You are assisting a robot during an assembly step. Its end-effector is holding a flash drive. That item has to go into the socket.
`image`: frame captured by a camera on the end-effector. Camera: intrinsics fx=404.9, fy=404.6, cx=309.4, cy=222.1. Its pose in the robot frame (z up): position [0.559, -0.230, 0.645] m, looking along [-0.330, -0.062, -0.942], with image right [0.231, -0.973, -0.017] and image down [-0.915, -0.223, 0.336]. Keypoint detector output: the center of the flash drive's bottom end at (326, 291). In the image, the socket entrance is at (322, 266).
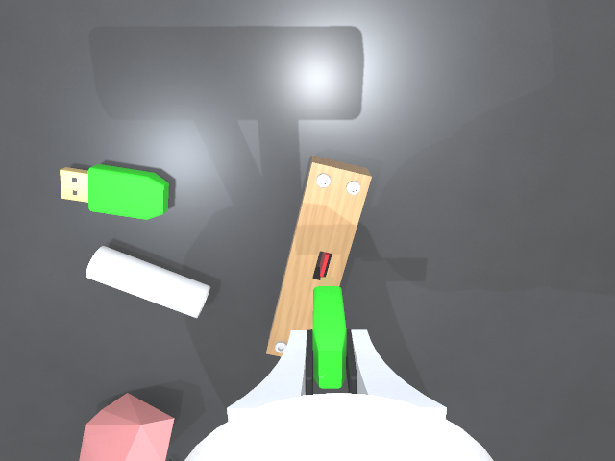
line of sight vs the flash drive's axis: 29 degrees
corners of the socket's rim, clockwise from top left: (319, 250), (332, 253), (324, 281), (312, 278)

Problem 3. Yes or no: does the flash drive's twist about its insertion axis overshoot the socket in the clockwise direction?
No

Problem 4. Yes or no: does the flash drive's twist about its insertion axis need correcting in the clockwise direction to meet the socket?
Yes
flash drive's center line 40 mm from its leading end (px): (330, 367)

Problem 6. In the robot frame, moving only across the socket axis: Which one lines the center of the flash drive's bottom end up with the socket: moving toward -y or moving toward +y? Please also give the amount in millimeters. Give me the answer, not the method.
+y, 1.5 mm

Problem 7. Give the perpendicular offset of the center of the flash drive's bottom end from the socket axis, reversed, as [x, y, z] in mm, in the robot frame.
[0.5, 1.5, 0.0]
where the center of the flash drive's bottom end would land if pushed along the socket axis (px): (325, 268)

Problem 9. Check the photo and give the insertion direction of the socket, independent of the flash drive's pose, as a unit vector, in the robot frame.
[0.00, 0.00, -1.00]

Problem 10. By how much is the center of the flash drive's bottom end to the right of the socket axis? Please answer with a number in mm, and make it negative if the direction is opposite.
1.3
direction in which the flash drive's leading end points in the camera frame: [0.02, -0.34, 0.94]
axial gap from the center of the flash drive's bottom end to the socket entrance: 18.8 mm

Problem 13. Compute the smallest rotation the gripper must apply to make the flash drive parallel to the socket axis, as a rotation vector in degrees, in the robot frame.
[0, 0, 0]
